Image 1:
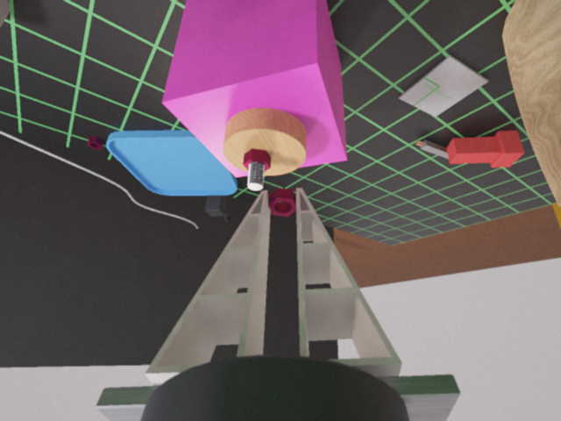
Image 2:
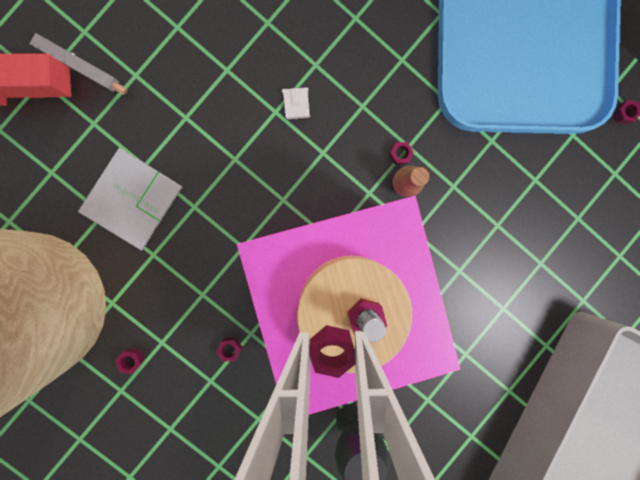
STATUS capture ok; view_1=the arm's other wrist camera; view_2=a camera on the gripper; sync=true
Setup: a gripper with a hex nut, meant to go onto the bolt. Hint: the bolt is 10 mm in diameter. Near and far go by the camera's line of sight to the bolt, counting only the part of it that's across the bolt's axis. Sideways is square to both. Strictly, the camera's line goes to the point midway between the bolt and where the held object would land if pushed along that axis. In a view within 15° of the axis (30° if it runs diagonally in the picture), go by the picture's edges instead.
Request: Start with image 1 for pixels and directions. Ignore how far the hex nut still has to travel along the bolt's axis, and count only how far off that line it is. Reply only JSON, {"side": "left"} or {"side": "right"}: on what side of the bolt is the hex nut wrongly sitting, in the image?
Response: {"side": "right"}
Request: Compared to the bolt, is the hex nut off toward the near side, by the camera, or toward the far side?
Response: Toward the near side, 5 mm.
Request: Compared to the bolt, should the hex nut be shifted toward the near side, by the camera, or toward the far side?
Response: Toward the far side, 5 mm.
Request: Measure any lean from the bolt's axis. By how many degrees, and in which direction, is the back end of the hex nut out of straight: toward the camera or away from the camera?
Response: 17.2°, toward the camera
